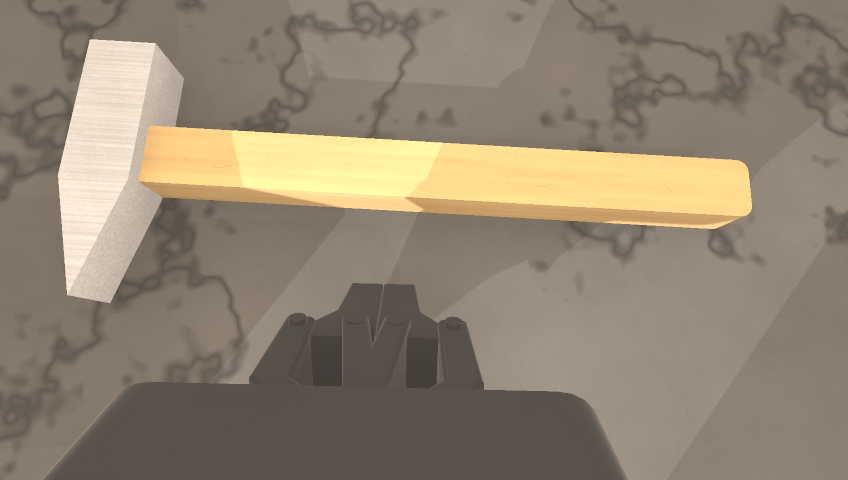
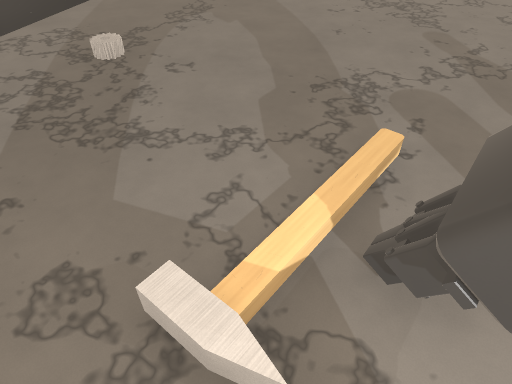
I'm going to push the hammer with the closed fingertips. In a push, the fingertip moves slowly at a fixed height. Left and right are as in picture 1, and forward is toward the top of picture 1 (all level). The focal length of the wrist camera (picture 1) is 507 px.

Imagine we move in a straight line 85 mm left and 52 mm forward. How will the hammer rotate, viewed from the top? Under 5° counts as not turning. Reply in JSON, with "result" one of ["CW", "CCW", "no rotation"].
{"result": "no rotation"}

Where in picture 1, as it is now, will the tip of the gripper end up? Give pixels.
(135, 160)

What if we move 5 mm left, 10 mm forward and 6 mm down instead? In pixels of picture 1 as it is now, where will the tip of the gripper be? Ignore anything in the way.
(369, 284)
